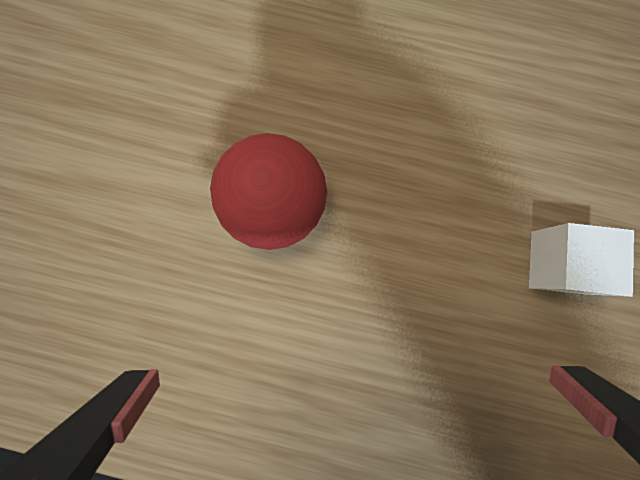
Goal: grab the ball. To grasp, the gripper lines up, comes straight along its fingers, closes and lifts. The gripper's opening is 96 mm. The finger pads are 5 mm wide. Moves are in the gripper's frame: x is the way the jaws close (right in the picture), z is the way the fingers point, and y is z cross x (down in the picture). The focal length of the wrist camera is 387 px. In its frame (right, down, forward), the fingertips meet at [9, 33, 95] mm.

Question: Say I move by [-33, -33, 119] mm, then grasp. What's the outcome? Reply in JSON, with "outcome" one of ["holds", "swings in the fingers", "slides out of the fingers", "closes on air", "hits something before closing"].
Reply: {"outcome": "holds"}
